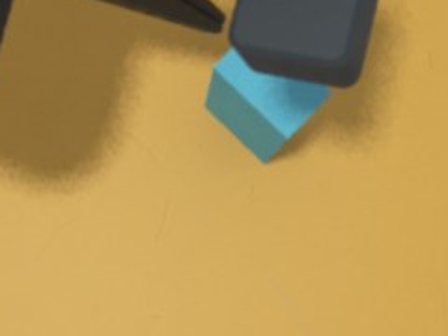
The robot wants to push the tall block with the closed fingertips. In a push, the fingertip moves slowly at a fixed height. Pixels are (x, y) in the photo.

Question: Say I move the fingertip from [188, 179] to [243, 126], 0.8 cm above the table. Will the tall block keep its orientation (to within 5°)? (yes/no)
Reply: yes
